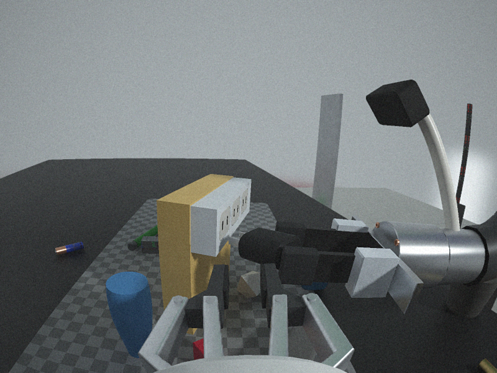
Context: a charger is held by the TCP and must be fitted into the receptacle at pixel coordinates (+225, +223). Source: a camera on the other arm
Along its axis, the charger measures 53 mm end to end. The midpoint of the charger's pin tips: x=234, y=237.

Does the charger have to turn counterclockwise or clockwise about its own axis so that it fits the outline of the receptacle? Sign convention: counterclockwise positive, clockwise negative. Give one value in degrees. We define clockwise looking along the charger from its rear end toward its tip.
-1
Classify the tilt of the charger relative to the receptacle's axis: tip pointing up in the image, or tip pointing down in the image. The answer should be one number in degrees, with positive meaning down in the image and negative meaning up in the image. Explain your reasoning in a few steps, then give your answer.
Tip at x=234, y=237
30 mm back along its center line: x=263, y=245
If it were straight, that would be at x=271, y=242
The difference has a component of 3.4 px down in the image
At about 1.31 px/mm, that's 3.4 / 1.31 = 2.6 mm
Its rear end leans asin(2.6 / 30) = 5° that way, so its tip points up in the image
So: -5
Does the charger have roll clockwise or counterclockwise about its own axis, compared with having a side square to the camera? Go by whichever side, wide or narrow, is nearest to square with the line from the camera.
counterclockwise
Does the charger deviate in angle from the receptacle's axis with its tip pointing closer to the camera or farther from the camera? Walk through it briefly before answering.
If it were straight, the charger would be seen about 77° from end-on
It's seen about 49° from end-on
Its rear end leans 77 - 49 = 28° closer to the camera, so its tip points farther from the camera
So: farther
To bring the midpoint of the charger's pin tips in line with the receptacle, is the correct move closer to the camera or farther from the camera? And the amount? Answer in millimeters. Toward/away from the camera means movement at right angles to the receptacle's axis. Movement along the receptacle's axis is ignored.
Can't tell exactly from this view: probably between 17.0 mm closer and 4.0 mm closer. I'd look again from closer, or from another side.
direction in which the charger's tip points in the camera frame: [-0.75, -0.10, 0.65]
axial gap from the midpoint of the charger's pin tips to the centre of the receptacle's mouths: 7.7 mm
